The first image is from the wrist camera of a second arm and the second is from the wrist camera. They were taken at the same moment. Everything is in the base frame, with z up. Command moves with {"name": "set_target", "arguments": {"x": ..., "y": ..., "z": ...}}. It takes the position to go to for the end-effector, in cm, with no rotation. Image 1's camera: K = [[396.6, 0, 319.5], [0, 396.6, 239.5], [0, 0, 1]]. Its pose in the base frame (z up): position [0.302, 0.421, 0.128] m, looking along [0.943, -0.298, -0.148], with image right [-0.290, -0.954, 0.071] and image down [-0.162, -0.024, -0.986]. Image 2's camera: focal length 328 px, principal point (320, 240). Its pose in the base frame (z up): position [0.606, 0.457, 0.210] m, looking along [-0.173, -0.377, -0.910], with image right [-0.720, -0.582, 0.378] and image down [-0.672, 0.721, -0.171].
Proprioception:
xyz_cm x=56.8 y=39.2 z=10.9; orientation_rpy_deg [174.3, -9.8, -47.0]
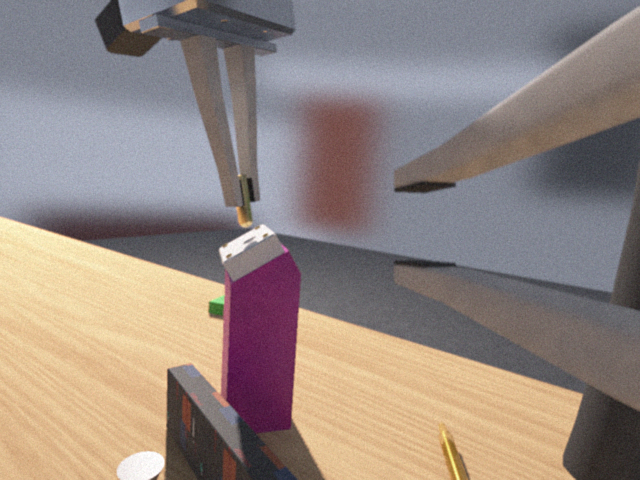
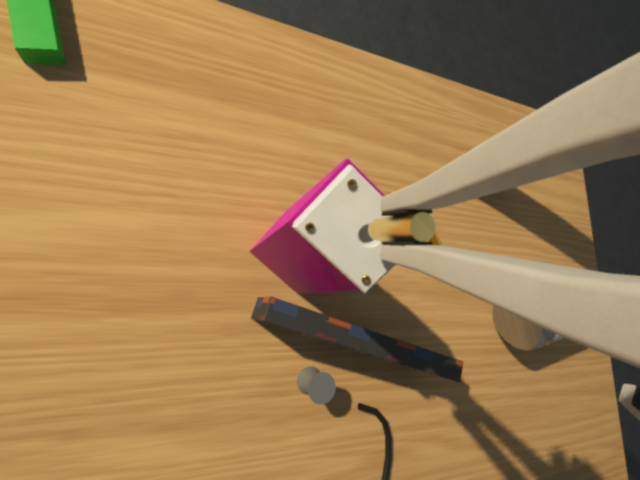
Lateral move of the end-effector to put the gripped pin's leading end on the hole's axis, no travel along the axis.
{"name": "set_target", "arguments": {"x": 56.5, "y": 39.5, "z": 10.7}}
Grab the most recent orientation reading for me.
[174.3, -9.8, -47.0]
